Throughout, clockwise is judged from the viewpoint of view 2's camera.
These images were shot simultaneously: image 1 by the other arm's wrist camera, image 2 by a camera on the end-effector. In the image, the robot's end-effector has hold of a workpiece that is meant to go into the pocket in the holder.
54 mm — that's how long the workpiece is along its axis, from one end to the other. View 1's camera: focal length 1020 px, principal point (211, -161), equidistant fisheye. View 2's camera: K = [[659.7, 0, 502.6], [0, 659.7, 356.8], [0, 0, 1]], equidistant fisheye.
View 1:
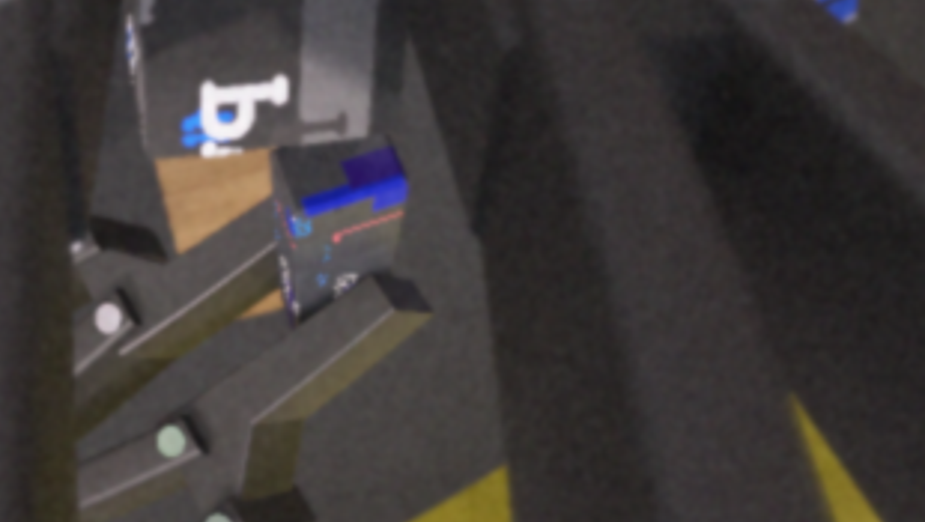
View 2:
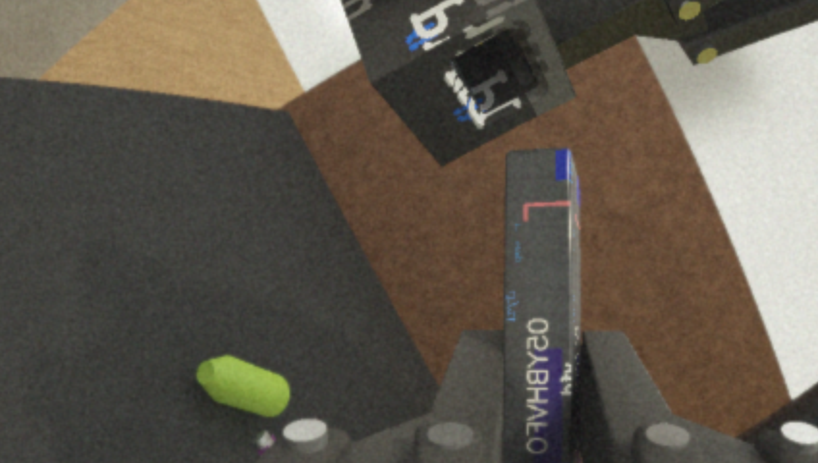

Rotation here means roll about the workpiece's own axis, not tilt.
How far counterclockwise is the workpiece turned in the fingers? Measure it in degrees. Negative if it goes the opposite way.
11
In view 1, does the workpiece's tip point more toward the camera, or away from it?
toward
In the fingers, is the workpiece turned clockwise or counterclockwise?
counterclockwise
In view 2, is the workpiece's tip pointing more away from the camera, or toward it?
away
